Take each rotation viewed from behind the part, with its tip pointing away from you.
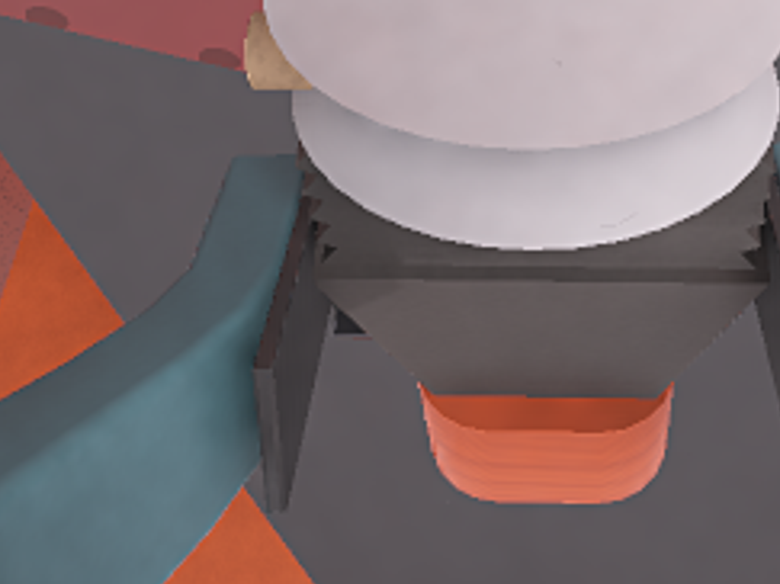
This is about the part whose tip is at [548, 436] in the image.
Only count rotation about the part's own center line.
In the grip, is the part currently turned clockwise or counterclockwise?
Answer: Clockwise
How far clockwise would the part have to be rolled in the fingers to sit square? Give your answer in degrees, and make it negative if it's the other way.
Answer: -2
